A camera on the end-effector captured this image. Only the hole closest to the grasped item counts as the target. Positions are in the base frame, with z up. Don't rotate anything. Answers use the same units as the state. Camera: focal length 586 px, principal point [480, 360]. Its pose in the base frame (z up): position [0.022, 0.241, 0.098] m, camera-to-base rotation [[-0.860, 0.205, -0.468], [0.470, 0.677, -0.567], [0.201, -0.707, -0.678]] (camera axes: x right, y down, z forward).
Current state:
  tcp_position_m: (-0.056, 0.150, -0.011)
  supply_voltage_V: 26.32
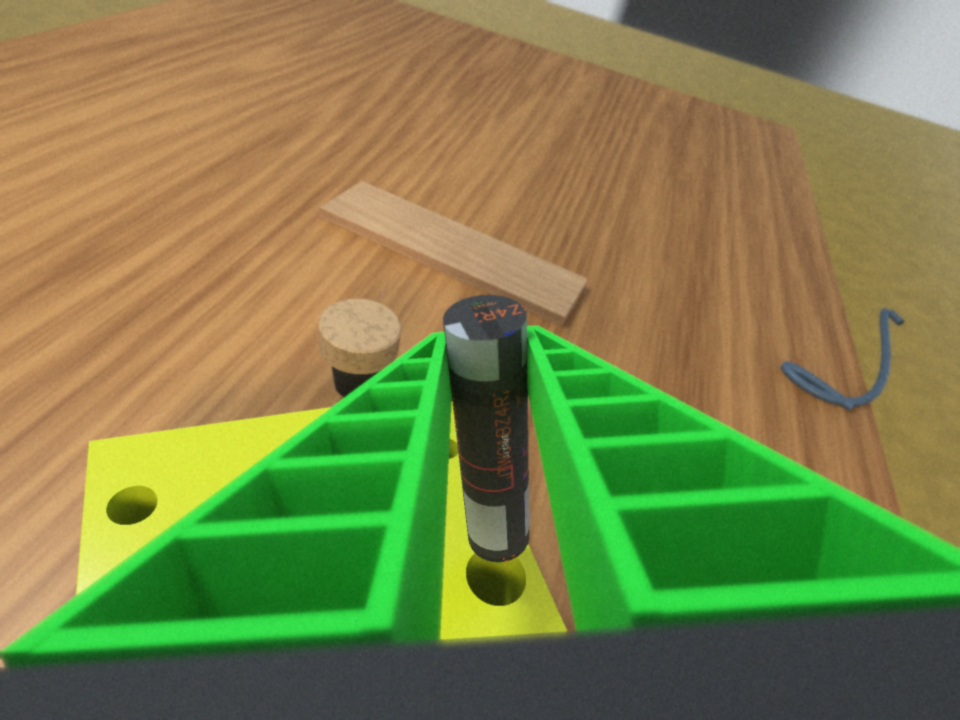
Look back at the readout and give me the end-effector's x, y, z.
(-0.056, 0.150, -0.011)
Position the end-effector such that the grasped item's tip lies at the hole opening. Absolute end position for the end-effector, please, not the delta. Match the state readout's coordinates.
(-0.056, 0.156, -0.028)
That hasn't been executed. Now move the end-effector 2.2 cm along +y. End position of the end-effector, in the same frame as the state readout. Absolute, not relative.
(-0.056, 0.172, -0.011)
